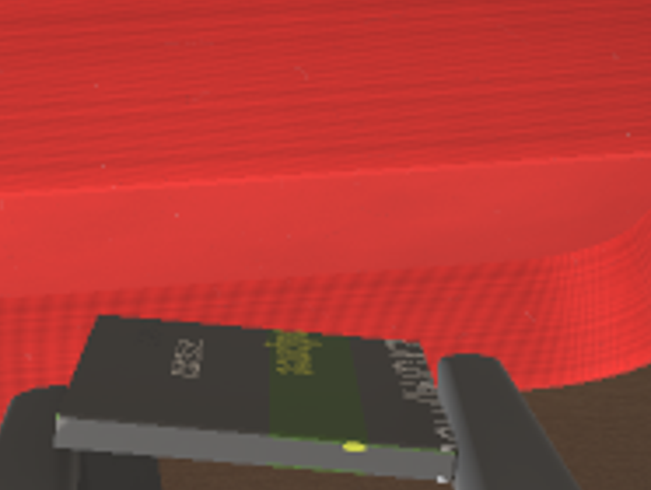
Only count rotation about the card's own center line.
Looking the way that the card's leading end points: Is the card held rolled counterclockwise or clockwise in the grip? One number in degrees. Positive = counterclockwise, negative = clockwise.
-9
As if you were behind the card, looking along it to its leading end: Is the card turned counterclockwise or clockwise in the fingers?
Clockwise
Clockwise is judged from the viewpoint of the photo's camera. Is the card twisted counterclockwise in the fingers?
No
